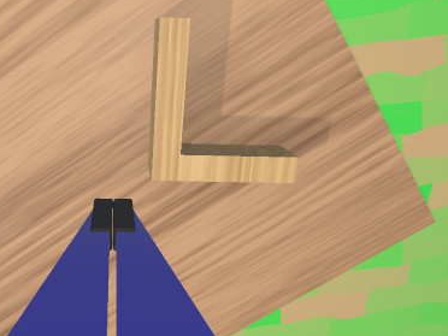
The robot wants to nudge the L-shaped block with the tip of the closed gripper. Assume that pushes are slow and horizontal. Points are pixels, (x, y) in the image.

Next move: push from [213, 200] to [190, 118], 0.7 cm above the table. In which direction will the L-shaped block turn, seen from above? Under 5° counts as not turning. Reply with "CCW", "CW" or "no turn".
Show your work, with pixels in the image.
In the image, it goes mostly up.
The center of mass is at [195, 127].
The push's line passes through the center of mass.
Pushing up, through the center of mass, slides it with almost no turn.
Answer: no turn
